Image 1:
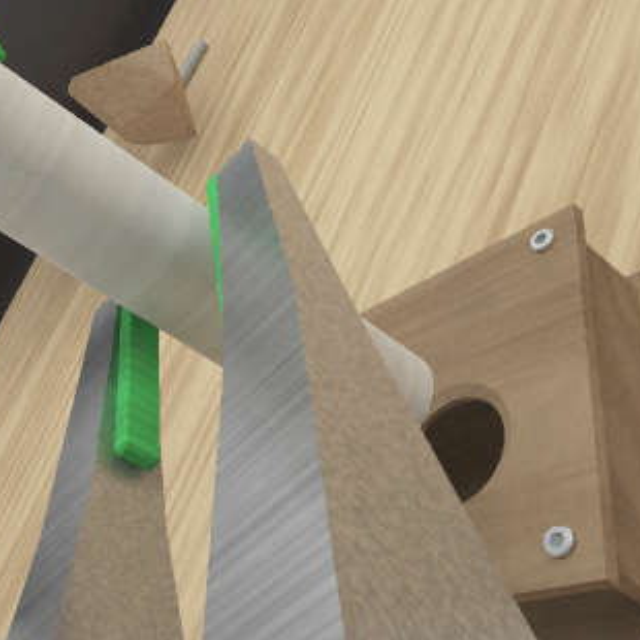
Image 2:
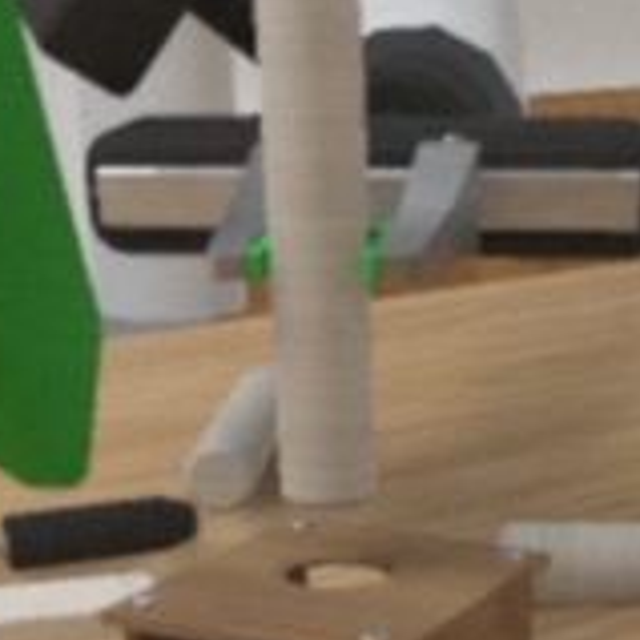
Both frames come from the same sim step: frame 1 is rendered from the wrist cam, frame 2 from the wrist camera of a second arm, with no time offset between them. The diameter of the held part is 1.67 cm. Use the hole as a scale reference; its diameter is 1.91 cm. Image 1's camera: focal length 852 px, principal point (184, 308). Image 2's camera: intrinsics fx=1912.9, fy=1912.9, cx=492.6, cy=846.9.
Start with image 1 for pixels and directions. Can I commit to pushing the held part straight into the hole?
Yes. It's lined up and straight, so slide it straight in.

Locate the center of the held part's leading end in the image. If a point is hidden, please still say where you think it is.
(396, 409)

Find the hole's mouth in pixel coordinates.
(447, 448)

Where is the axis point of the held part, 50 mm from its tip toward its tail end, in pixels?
(128, 233)

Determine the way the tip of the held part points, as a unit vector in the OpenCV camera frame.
[0.78, 0.50, 0.38]

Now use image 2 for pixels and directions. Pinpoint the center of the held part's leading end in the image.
(329, 499)

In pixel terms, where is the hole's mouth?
(336, 567)

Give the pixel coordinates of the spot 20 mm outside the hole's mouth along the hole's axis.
(332, 457)

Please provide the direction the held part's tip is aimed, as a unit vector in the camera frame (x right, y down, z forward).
[0.00, 0.90, 0.43]

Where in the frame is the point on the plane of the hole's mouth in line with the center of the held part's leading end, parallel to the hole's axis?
(332, 567)

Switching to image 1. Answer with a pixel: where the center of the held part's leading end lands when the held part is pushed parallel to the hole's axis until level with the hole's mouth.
(451, 445)
